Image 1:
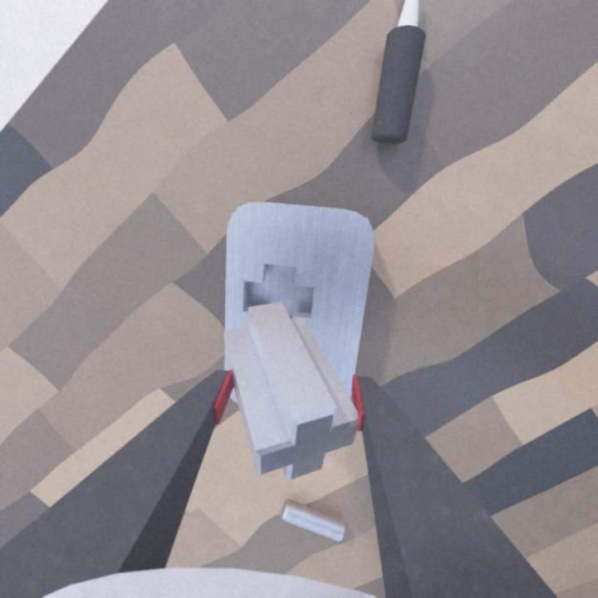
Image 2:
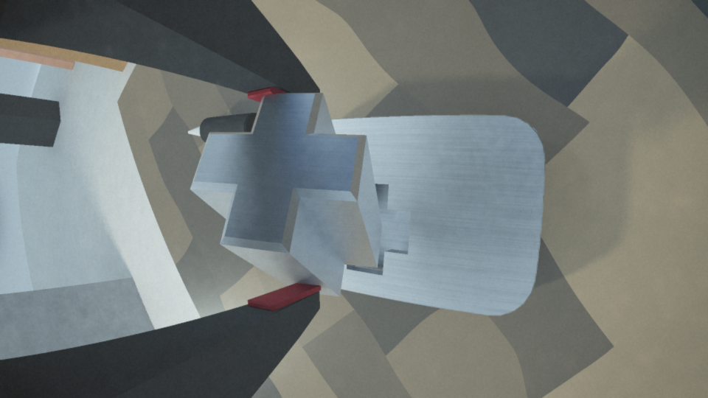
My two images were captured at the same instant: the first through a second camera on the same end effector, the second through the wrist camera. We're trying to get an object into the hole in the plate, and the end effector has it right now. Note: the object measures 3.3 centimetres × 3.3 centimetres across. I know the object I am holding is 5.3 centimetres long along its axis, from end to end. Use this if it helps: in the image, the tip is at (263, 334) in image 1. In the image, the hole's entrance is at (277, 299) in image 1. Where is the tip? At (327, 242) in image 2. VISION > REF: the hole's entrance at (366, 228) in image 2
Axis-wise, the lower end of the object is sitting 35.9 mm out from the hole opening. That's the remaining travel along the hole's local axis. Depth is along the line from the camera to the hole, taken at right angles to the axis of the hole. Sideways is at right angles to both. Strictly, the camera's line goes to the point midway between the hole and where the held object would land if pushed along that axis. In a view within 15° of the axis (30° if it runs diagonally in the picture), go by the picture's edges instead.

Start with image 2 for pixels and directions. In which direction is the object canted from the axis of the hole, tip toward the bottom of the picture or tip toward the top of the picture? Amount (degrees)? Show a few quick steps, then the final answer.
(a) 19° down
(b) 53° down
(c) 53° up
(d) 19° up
Tip at (327, 242)
50 mm back along its center line: (275, 166)
If it were straight, that would be at (195, 264)
The difference has a component of 83.2 px toward the top of the picture
At about 5.14 px/mm, that's 83.2 / 5.14 = 16.2 mm
Its rear end leans asin(16.2 / 50) = 19° that way, so its tip points toward the bottom of the picture
Answer: a
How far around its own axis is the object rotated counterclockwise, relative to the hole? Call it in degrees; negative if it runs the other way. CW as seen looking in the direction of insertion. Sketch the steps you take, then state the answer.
Across its tip, its midline runs from (281, 238) to (376, 247)
Matched to the hole, that would run from (282, 235) to (375, 250)
So it's rolled about 4° counterclockwise
Answer: 4
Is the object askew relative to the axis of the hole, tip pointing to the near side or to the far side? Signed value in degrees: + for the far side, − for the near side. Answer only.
25
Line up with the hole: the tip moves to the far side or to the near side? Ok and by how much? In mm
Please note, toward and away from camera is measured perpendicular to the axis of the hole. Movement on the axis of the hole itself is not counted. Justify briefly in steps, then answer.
Image 2: tip at (327, 242), hole at (366, 228)
Image 1: tip at (263, 334), hole at (277, 299)
Let g be the gap along the axis, d the offset away from image 2's camera, and s the offset downward in image 2
s ≈ 2.7 mm
In image 2 it looks 12.9 mm out along the axis: 0.45 g + 0.89 d - 0.02 s = 12.9
In image 1 it looks 15.6 mm out along the axis: 0.31 g - 0.82 d + 0.49 s = 15.6
Solving: g = 36.2 mm, d = -3.7 mm
Answer: far side, 3.7 mm
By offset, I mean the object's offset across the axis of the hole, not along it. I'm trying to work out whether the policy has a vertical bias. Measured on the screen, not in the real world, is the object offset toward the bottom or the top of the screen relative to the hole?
Bottom
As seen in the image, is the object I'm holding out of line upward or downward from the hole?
downward
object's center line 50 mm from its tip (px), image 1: (307, 441)
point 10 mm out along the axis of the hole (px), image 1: (275, 305)
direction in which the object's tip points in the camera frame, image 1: [-0.35, -0.57, 0.74]
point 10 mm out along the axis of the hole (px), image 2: (355, 230)
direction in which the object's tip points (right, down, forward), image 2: [0.13, 0.40, 0.91]
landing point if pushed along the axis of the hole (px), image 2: (376, 233)
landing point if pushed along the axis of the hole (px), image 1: (274, 307)
